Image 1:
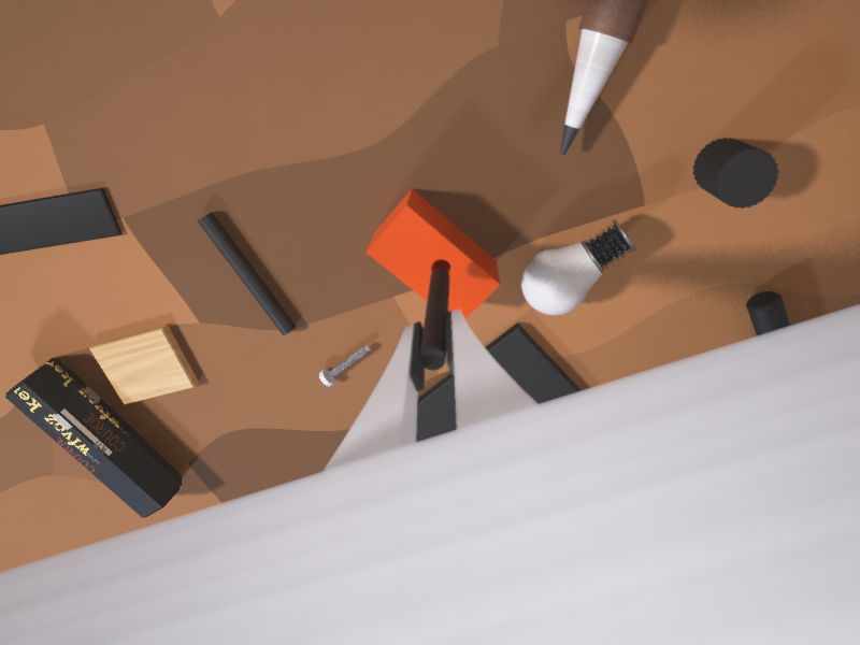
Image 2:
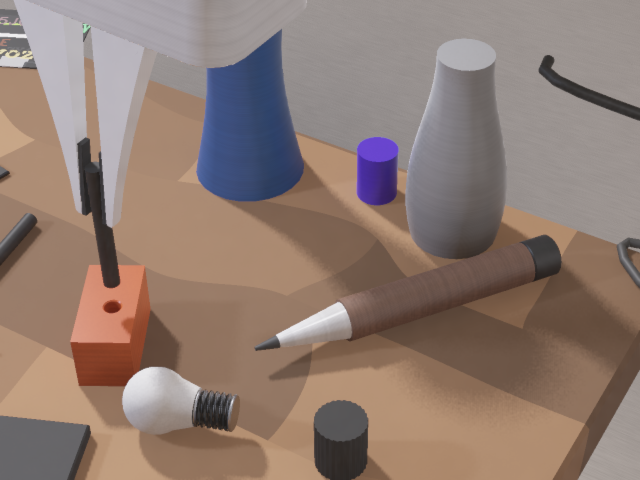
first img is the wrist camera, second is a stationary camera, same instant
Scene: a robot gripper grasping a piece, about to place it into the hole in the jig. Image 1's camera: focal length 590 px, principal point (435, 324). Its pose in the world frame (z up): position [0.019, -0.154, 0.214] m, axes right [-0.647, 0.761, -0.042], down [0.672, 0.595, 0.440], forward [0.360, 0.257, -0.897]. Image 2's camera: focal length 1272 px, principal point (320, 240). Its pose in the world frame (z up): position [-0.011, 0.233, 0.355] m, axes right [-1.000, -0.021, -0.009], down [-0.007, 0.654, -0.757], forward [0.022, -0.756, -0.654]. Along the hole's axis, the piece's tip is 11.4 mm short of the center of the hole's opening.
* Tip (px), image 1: (440, 277)
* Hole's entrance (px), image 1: (441, 269)
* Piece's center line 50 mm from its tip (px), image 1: (433, 351)
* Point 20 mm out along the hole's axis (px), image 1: (439, 291)
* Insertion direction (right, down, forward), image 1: [0.04, -0.44, 0.90]
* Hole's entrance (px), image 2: (112, 306)
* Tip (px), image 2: (111, 282)
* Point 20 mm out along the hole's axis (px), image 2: (106, 267)
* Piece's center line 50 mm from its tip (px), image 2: (95, 176)
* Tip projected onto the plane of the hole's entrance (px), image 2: (115, 304)
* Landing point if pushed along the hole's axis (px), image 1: (441, 265)
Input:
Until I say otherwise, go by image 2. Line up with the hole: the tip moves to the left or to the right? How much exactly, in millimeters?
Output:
Left, 1.2 mm
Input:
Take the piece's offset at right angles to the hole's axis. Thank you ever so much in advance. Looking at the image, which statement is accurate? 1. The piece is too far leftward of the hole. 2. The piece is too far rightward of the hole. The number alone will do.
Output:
2
